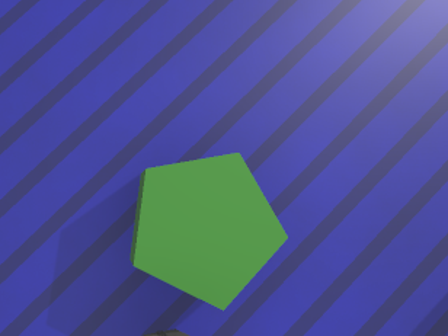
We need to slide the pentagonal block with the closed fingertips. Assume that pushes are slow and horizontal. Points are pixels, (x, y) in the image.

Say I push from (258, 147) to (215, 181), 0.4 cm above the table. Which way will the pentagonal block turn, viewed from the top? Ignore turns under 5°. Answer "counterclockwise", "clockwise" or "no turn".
counterclockwise
